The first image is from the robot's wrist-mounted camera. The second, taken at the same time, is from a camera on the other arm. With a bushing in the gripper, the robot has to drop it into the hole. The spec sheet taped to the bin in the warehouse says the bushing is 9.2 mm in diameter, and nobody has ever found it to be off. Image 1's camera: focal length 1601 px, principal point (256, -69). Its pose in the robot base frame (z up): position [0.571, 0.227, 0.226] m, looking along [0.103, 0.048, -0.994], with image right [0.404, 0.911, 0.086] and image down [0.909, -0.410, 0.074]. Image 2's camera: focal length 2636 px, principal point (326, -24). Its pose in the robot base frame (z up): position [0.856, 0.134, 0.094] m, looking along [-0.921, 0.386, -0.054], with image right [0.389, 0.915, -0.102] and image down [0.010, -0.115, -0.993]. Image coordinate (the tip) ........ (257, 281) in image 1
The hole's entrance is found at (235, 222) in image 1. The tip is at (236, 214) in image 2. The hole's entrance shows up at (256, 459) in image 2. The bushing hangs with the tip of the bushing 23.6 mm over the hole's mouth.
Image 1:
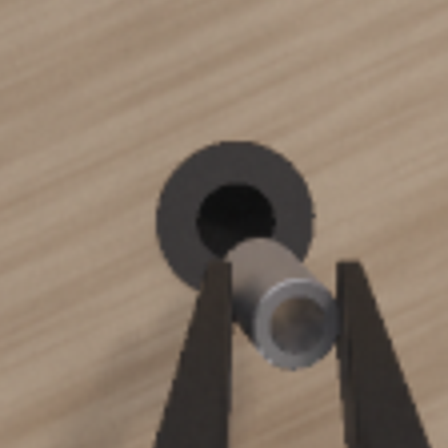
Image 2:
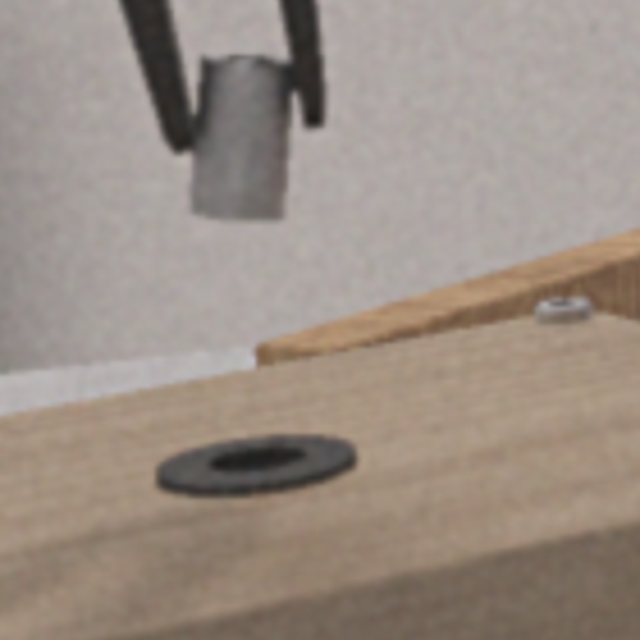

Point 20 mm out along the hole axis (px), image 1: (249, 268)
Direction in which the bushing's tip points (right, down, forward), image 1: [-0.26, -0.08, 0.96]
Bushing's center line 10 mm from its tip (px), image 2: (244, 110)
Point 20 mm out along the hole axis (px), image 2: (234, 252)
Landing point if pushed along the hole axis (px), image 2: (262, 459)
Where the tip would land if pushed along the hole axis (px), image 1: (241, 224)
